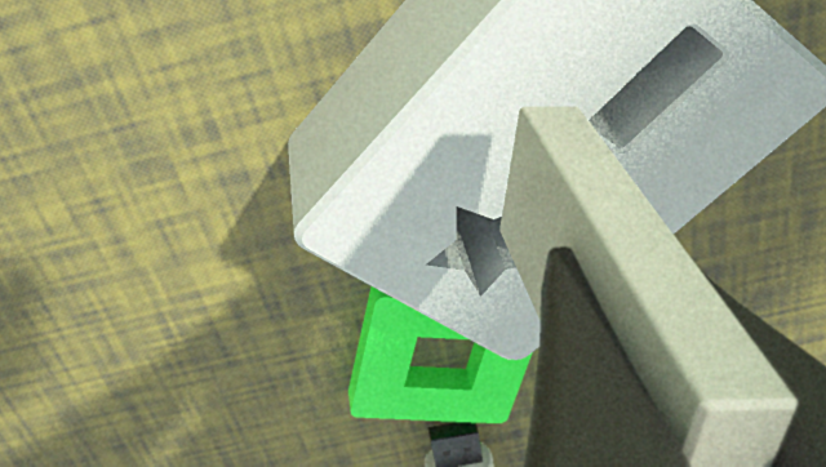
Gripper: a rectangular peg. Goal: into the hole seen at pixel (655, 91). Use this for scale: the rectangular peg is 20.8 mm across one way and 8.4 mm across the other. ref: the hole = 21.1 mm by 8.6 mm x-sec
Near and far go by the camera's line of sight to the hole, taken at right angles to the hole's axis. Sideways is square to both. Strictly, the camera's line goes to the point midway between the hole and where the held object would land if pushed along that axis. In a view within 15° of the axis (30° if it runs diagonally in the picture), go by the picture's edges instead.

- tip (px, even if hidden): (537, 170)
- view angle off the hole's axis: 38°
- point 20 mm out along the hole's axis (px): (713, 163)
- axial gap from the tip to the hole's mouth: 14.4 mm
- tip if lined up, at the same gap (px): (695, 141)
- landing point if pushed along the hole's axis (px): (511, 118)

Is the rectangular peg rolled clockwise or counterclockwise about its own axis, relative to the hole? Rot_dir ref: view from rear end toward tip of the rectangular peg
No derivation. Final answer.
counterclockwise

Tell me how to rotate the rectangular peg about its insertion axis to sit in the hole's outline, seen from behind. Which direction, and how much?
Clockwise, 35 degrees

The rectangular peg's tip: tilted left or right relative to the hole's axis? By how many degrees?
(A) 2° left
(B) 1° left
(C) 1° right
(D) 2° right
A

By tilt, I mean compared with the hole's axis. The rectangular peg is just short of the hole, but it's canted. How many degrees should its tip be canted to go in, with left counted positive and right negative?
-2°

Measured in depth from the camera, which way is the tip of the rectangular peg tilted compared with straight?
Away from the camera

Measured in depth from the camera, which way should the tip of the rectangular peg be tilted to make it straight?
Toward the camera
